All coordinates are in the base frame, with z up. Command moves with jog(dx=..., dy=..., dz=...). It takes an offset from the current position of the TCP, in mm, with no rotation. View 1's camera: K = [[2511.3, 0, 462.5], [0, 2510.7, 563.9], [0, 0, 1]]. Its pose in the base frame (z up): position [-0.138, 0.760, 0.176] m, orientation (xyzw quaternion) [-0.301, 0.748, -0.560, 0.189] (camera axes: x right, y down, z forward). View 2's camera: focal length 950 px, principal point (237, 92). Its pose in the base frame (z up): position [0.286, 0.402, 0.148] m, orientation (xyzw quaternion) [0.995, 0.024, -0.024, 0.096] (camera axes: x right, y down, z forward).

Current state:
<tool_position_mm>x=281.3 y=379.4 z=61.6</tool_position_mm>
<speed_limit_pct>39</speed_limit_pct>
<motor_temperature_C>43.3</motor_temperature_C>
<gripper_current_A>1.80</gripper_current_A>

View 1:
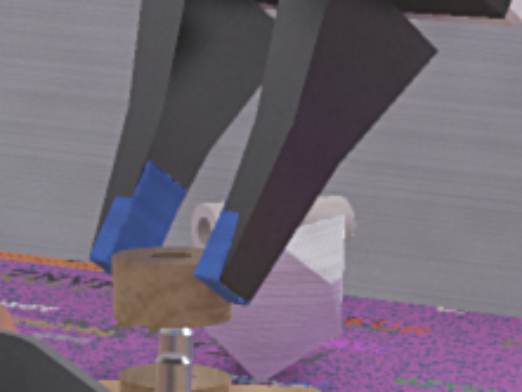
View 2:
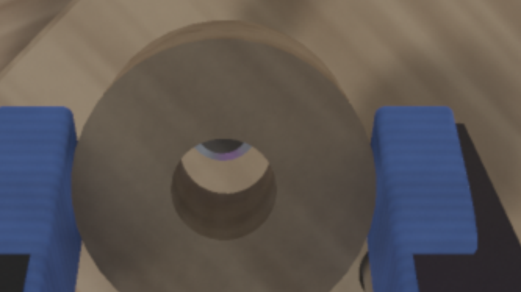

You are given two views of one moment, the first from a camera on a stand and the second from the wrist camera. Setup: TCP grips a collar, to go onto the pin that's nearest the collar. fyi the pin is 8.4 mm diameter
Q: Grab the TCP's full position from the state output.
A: x=281.3 y=379.4 z=61.6
